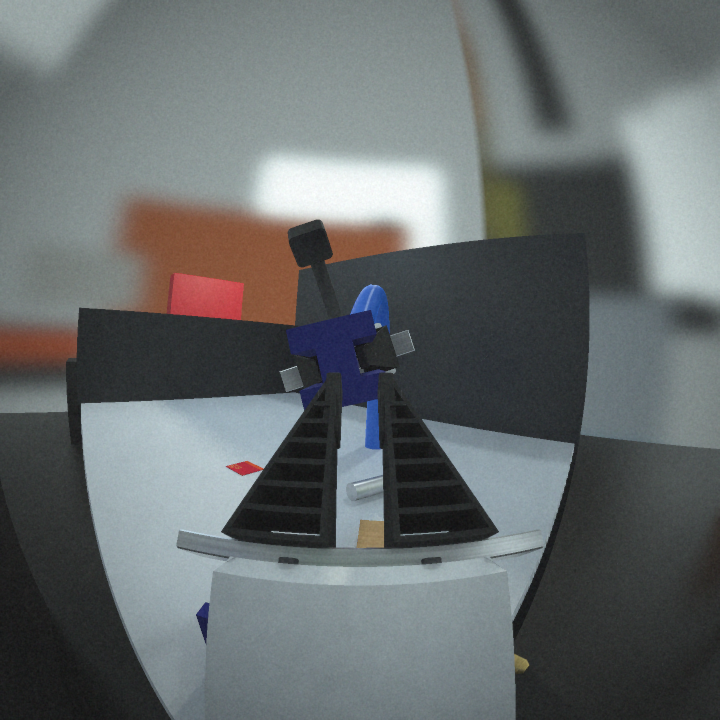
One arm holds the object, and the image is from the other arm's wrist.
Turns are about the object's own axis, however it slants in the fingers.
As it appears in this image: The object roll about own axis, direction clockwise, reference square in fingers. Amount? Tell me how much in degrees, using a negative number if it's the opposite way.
5.0
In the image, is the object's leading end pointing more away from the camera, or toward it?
Toward
